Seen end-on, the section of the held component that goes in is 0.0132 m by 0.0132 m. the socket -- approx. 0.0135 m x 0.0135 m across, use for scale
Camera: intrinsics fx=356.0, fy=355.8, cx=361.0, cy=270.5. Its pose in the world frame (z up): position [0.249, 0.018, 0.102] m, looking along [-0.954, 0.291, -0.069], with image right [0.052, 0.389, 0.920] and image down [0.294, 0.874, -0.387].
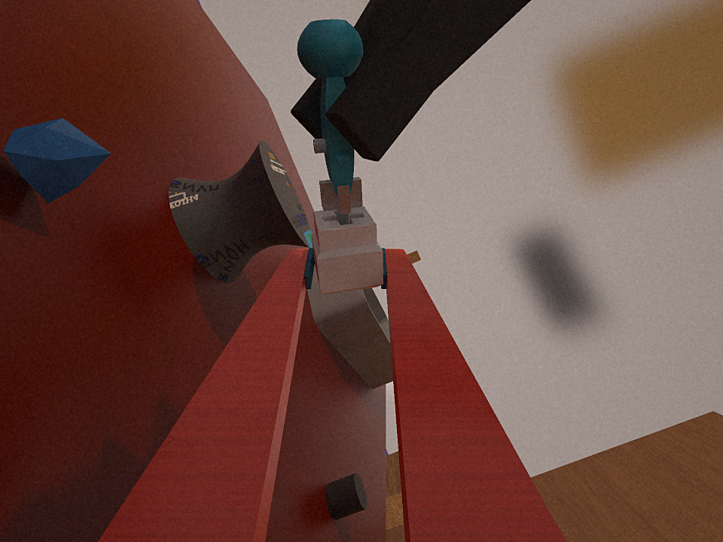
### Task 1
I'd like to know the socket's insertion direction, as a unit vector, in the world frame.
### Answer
[-0.20, 0.92, -0.33]

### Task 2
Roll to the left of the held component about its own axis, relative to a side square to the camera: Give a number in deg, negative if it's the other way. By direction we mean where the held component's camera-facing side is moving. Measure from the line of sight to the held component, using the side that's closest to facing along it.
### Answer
-7.5

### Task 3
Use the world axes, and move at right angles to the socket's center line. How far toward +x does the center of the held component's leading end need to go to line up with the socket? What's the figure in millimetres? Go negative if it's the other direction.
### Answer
0

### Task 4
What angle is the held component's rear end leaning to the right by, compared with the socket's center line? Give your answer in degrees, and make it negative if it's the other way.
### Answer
-0.2

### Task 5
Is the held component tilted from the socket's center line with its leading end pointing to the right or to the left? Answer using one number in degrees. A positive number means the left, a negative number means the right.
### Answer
-0.2

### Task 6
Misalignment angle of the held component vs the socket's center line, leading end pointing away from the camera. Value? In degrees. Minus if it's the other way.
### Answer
0.1

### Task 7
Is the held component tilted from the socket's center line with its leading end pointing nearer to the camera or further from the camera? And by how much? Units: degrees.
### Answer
Further, 0.1°

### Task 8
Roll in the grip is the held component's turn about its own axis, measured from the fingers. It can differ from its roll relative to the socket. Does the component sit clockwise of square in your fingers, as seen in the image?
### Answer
Yes

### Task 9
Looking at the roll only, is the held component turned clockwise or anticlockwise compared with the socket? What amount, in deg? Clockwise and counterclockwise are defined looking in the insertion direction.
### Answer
0.0°

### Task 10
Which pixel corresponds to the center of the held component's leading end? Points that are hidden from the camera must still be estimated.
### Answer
[342, 207]

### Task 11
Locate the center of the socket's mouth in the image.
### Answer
[342, 216]

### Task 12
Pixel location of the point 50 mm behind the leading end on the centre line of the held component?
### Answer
[328, 26]

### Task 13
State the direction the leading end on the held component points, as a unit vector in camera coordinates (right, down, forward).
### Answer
[0.05, 0.87, 0.49]

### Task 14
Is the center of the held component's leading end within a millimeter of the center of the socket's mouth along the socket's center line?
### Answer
No

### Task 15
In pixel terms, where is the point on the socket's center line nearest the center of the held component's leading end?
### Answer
[342, 207]

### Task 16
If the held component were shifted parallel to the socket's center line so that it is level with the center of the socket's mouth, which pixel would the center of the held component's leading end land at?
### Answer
[342, 216]
